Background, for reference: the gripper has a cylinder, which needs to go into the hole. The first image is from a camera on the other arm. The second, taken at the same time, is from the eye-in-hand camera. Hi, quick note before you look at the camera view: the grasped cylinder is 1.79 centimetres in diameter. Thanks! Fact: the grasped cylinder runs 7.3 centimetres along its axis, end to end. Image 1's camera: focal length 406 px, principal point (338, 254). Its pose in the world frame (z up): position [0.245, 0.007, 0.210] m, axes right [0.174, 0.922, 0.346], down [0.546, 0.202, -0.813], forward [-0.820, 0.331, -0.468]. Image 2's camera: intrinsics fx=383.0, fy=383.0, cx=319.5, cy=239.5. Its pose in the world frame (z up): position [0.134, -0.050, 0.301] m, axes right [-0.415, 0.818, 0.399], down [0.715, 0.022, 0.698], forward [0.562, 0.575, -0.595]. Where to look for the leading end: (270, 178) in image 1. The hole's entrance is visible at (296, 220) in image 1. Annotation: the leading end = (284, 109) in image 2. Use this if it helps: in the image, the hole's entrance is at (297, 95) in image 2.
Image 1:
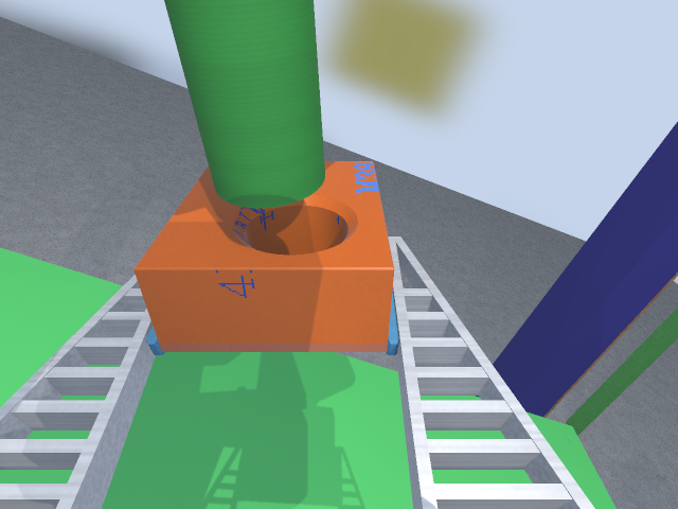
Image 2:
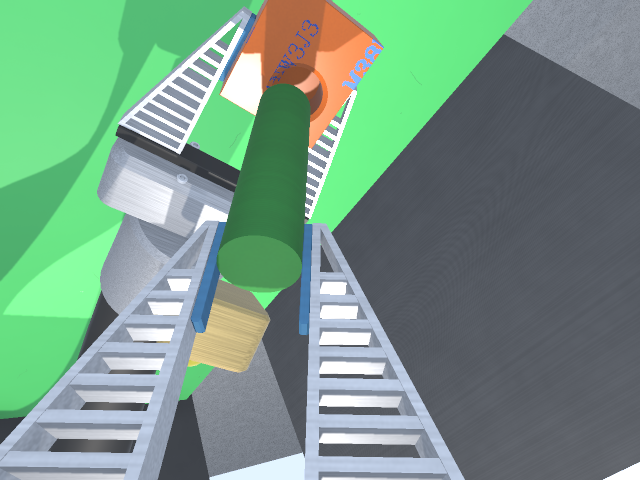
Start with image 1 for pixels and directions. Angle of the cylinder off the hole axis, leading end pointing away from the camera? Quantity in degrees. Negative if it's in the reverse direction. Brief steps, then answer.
Leading end at (270, 178)
20 mm back along its center line: (248, 43)
If it were straight, that would be at (256, 40)
The difference has a component of 1.8 px towards the camera
At about 0.9 px/mm, that's 1.8 / 0.9 = 2.0 mm
Its back end leans asin(2.0 / 20) = 6° that way, so its leading end points away from the camera
Answer: 6

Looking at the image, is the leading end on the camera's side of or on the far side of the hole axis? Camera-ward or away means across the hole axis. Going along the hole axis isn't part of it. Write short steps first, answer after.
Image 1: leading end at (270, 178), hole at (296, 220)
Image 2: leading end at (284, 109), hole at (297, 95)
Let g be the gap along the axis, d the offset away from image 1's camera, and s the offset to the right in image 1
s ≈ -3.8 mm
In image 1 it looks 7.2 mm out along the axis: 0.88 g + 0.48 d + 0.01 s = 7.2
In image 2 it looks 4.0 mm out along the axis: 0.34 g - 0.81 d + 0.48 s = 4.0
Solving: g = 9.9 mm, d = -3.0 mm
Answer: camera's side

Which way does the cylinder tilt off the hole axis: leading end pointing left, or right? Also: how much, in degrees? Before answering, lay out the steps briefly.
Leading end at (270, 178)
20 mm back along its center line: (248, 43)
If it were straight, that would be at (256, 40)
The difference has a component of 8.2 px left
At about 7.58 px/mm, that's 8.2 / 7.58 = 1.1 mm
Its back end leans asin(1.1 / 20) = 3° that way, so its leading end points right
Answer: right, 3°
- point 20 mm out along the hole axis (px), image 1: (288, 108)
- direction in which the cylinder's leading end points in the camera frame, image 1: [0.04, 0.77, 0.64]
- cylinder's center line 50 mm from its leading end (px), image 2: (270, 198)
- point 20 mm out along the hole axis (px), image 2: (299, 117)
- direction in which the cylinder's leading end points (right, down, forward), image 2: [0.01, -0.70, 0.72]
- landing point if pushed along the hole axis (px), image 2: (284, 98)
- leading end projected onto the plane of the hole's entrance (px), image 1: (275, 230)

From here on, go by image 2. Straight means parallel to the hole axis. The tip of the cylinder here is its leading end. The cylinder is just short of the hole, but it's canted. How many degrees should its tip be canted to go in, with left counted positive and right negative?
+5°
